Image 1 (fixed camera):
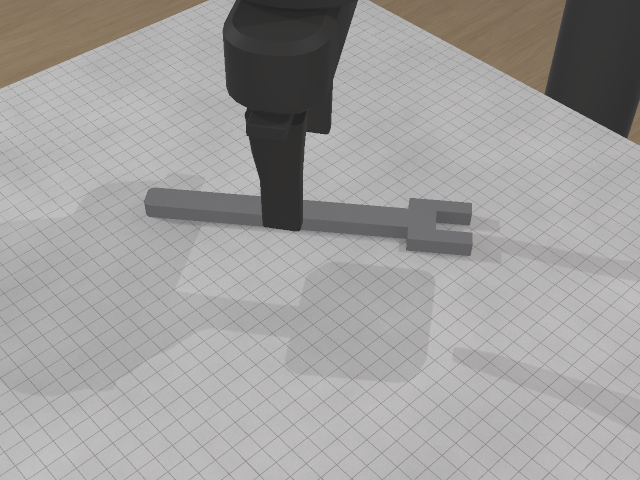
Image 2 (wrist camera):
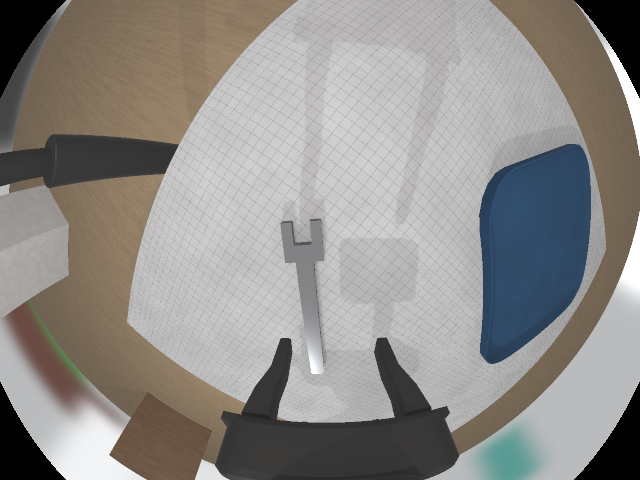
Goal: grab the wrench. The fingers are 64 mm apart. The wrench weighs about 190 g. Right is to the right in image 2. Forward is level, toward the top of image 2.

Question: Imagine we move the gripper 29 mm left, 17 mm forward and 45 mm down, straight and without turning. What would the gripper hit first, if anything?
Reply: Nothing

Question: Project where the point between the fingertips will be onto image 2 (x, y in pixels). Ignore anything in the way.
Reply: (299, 298)
